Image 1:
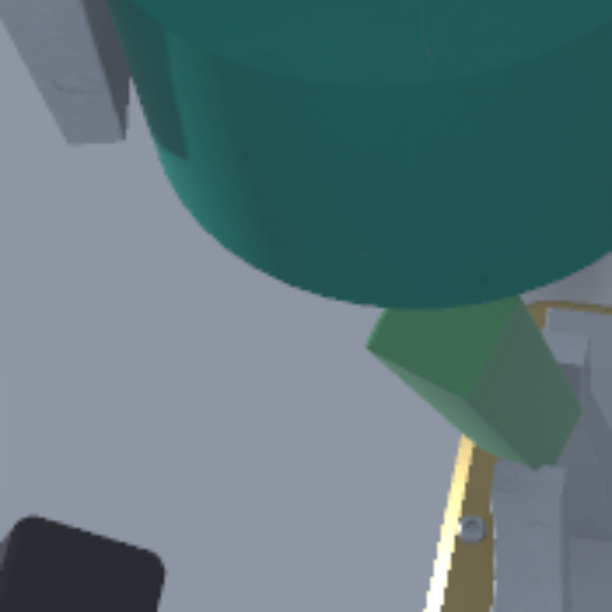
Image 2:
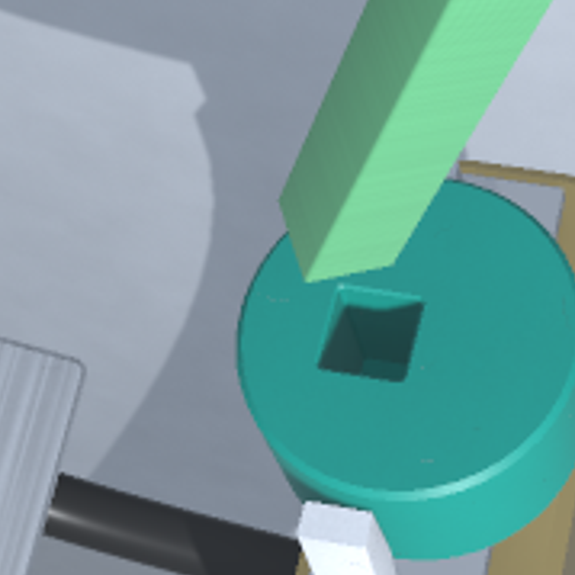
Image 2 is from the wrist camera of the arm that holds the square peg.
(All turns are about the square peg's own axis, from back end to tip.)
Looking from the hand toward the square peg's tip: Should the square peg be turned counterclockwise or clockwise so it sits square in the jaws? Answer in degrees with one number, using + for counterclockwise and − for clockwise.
-20
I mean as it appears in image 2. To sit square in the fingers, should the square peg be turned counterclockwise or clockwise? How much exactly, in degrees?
20° clockwise
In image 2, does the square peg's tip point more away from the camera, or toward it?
away
